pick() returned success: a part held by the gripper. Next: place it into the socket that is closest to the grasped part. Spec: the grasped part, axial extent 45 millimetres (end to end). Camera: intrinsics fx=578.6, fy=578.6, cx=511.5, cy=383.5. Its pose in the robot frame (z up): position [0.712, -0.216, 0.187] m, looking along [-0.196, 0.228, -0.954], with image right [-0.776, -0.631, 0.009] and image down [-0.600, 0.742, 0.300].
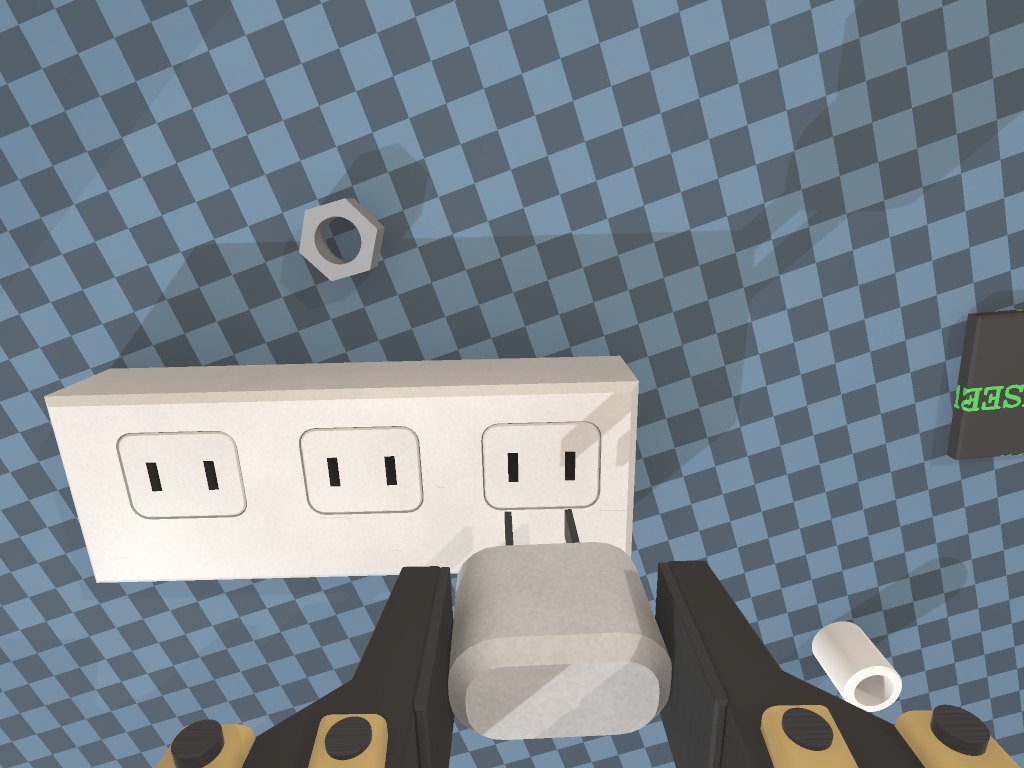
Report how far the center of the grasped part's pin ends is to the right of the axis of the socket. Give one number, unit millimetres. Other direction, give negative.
-2.2

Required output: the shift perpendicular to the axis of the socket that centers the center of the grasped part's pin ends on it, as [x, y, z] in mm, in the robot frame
[4.7, -7.6, 0.0]

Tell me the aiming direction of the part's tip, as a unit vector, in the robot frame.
[0.04, -0.01, -1.00]

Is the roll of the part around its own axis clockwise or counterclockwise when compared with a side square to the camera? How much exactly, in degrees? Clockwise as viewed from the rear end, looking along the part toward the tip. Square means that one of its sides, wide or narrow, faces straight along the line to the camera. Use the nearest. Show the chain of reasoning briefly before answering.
Across its tip, its midline runs from (504, 523) to (571, 521)
Square to the camera, that would run from (505, 526) to (571, 517)
So it's rolled about 6° clockwise
Answer: clockwise, 6°

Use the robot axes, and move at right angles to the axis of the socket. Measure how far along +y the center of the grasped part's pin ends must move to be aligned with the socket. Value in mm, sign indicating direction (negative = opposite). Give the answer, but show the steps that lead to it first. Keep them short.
Move right ≈ 2.2 mm, along [-0.70, -0.72, 0.00]
Move to the far side ≈ -8.6 mm, along [-0.72, 0.70, 0.00]
y: 2.2 × -0.72 + -8.6 × 0.7 = -7.6 mm
Answer: -7.6

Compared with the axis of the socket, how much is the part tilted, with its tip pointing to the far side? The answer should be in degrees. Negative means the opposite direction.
-2

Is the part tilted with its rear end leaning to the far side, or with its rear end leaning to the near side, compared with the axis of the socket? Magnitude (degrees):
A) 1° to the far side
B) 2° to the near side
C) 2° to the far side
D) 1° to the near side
C

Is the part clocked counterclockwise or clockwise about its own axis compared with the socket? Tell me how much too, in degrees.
0°

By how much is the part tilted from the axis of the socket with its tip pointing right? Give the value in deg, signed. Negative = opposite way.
-1

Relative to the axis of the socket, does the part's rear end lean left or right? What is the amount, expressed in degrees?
right, 1°

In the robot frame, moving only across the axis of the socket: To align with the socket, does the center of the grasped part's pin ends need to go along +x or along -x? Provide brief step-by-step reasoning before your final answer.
Move right ≈ 2.2 mm, along [-0.70, -0.72, 0.00]
Move to the far side ≈ -8.6 mm, along [-0.72, 0.70, 0.00]
x: 2.2 × -0.7 + -8.6 × -0.72 = 4.7 mm
Answer: +x

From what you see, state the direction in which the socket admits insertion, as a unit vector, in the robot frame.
[0.00, 0.00, -1.00]

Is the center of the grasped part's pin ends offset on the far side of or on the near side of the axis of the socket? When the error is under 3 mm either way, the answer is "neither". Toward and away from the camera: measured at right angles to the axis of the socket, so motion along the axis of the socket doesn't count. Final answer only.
far side

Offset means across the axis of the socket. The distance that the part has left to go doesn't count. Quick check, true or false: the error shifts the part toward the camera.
False

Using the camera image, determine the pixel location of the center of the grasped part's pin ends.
(538, 522)

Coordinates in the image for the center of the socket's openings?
(541, 466)

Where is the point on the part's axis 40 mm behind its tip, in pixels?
(558, 671)

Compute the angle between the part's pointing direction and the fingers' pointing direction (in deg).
3°

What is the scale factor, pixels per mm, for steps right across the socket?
4.5

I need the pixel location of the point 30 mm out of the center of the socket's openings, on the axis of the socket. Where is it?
(551, 542)

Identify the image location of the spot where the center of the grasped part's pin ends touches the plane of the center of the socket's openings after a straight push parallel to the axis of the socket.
(536, 502)

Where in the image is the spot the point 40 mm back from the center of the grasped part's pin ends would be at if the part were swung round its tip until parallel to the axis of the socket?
(552, 665)

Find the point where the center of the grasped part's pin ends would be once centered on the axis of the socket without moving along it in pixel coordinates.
(544, 485)
